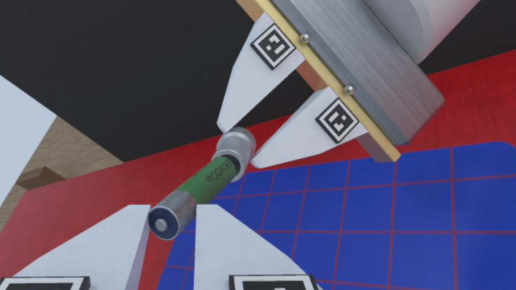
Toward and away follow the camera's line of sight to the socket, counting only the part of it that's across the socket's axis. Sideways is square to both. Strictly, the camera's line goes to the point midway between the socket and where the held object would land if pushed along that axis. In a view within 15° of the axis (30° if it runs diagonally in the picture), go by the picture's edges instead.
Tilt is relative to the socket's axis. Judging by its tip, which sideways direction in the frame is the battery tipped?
Right
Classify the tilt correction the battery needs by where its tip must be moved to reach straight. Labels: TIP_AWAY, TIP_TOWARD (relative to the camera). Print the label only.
TIP_AWAY
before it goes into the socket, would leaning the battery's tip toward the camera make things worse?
yes
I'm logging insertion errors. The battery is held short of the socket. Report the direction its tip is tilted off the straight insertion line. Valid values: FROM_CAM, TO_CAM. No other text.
TO_CAM
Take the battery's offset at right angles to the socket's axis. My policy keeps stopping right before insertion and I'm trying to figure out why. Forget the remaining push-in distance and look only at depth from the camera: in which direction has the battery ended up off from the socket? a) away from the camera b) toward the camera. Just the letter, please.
b
